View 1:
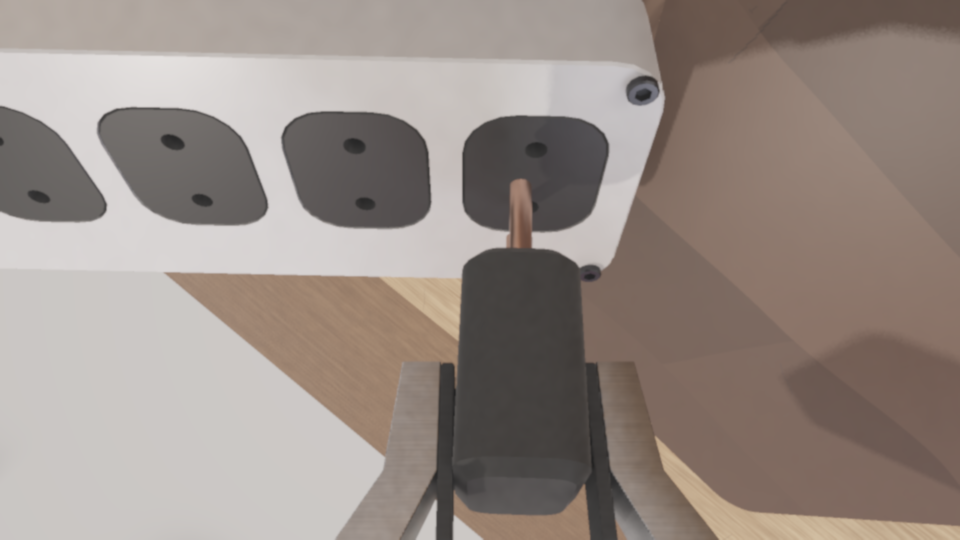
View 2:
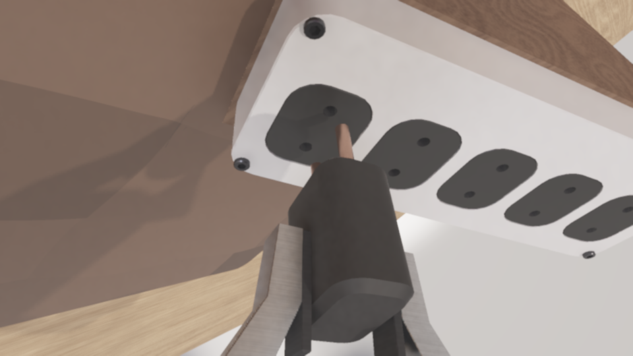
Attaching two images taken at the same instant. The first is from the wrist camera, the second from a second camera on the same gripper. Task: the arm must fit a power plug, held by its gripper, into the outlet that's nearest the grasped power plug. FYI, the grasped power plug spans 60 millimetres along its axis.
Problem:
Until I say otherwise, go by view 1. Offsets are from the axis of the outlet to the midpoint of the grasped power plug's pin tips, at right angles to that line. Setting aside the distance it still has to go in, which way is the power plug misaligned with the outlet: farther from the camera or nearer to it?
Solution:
Farther
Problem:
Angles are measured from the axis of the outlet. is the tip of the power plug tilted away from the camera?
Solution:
no
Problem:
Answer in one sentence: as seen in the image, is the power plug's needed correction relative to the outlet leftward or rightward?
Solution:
Its needed correction is rightward.
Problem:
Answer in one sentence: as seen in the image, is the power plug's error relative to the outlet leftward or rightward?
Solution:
Its error is leftward.
